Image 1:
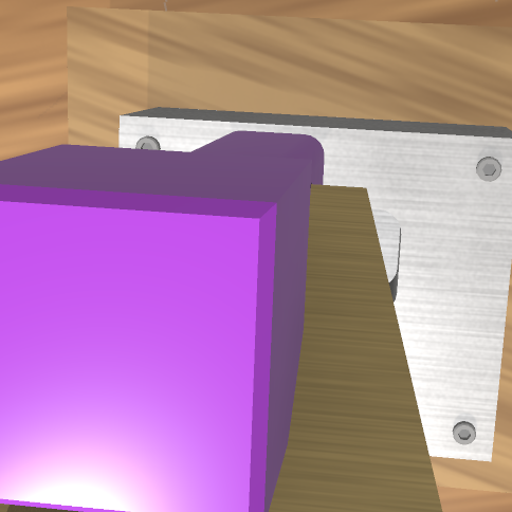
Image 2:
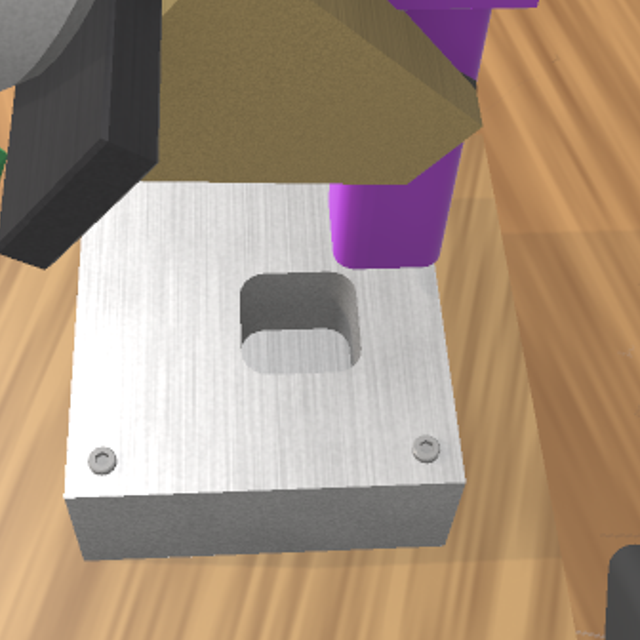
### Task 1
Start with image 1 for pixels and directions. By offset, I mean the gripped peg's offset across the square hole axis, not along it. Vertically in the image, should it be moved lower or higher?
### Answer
Lower
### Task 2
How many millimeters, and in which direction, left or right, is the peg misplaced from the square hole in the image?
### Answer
12.1 mm, left
